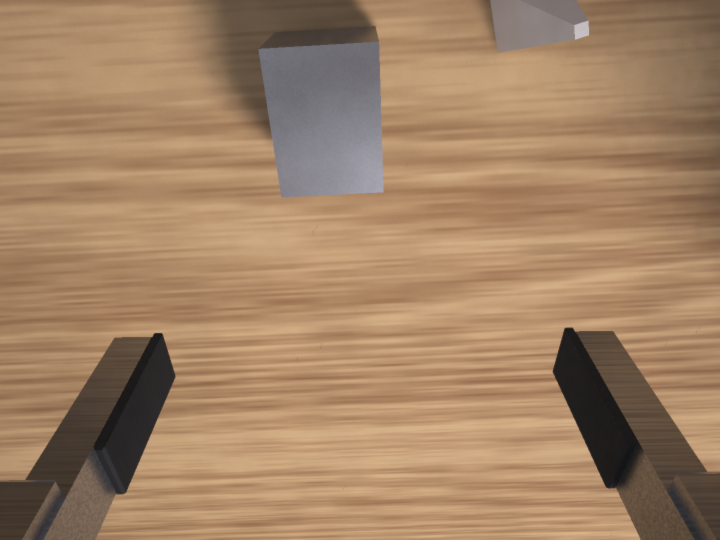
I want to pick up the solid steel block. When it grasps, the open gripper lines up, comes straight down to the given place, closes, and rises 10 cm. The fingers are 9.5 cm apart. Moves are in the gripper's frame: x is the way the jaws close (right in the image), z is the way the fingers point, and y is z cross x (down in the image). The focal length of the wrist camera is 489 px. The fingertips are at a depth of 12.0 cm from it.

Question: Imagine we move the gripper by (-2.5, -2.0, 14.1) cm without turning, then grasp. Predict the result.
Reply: It's held firmly, and lifts cleanly.

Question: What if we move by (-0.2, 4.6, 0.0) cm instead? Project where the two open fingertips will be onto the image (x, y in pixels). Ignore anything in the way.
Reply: (198, 470) and (517, 466)

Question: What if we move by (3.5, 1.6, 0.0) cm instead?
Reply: (314, 398) and (676, 393)
